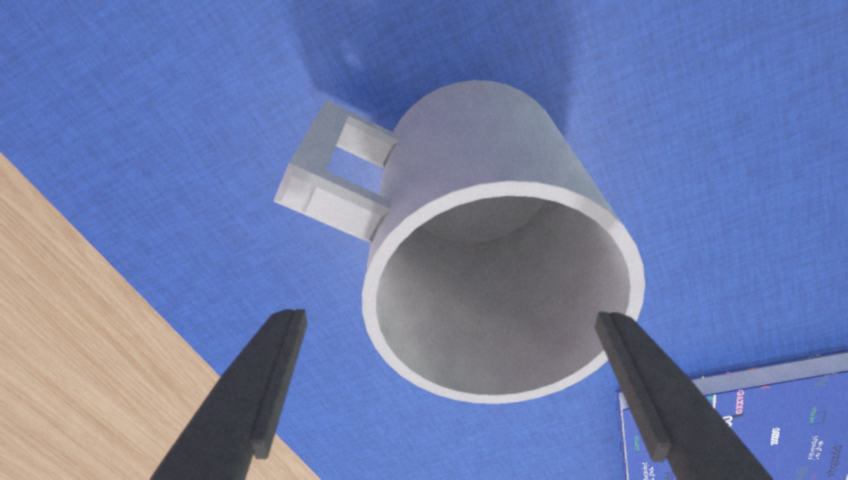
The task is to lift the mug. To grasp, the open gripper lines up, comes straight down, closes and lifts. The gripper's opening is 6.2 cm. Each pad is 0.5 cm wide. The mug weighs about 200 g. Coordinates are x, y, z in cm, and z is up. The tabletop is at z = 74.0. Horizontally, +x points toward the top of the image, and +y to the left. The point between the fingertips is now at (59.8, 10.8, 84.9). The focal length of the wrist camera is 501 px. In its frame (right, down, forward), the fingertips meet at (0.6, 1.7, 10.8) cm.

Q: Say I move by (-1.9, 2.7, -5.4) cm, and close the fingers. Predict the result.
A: It's held firmly, and lifts cleanly.

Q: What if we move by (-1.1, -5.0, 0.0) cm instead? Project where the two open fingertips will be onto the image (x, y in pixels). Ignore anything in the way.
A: (533, 353) and (807, 355)

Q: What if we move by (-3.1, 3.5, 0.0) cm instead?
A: (182, 414) and (433, 416)

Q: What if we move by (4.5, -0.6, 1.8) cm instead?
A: (281, 149) and (731, 154)
